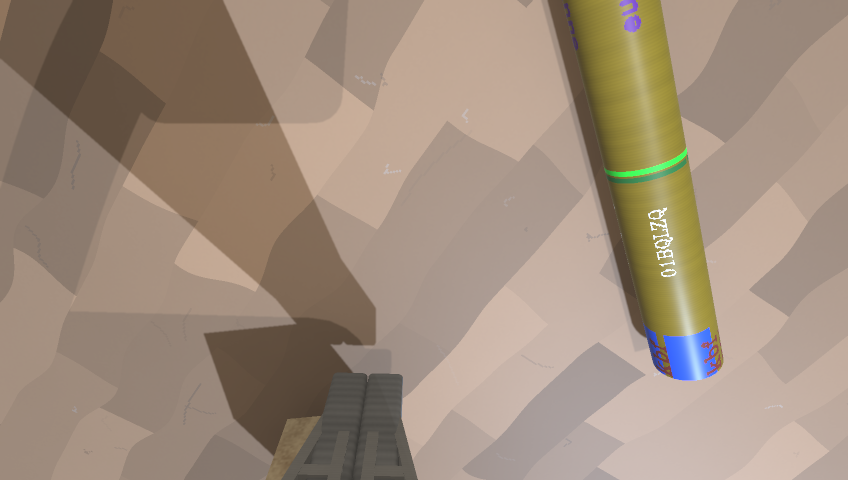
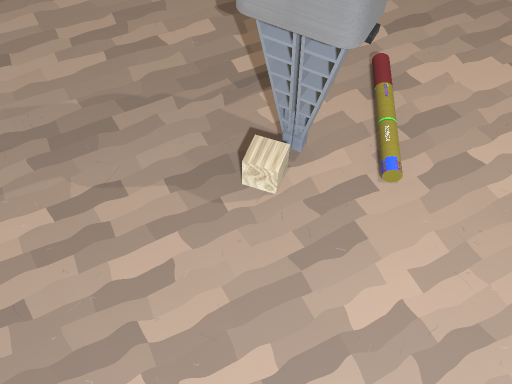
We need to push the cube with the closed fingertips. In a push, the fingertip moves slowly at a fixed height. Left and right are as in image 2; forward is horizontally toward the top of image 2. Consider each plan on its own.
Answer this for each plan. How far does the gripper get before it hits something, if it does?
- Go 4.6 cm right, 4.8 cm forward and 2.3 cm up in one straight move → All the way
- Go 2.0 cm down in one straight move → About 1.3 cm
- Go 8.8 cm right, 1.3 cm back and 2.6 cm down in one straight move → About 4.2 cm
